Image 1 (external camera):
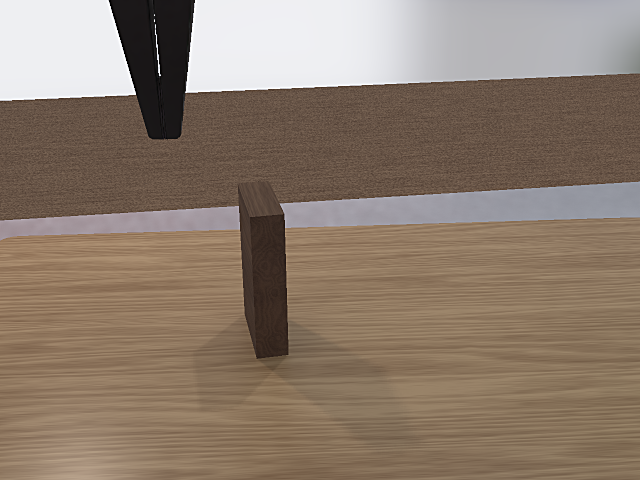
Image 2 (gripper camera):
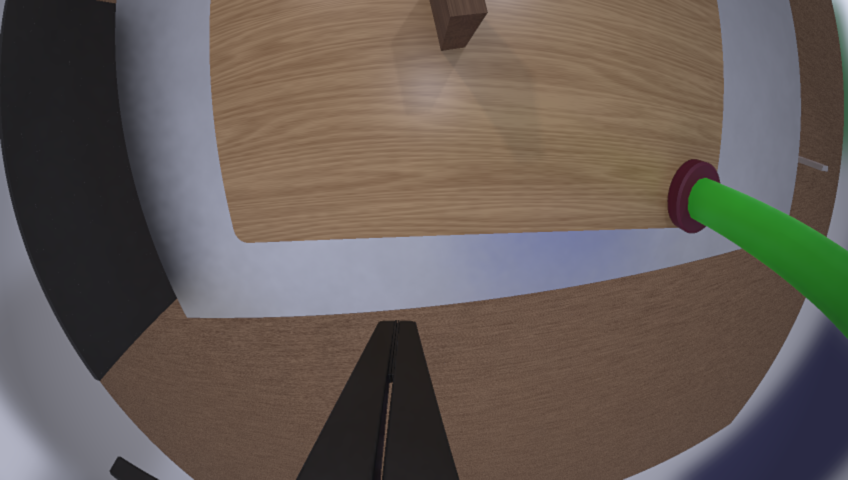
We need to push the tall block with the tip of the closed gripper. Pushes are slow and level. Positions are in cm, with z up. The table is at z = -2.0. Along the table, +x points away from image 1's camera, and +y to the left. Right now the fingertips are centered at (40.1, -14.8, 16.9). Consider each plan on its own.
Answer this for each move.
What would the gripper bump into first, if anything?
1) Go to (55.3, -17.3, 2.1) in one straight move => The tall block
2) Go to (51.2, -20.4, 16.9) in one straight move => Nothing
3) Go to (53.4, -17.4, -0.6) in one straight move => The tall block
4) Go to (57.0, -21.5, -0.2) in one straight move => The tall block
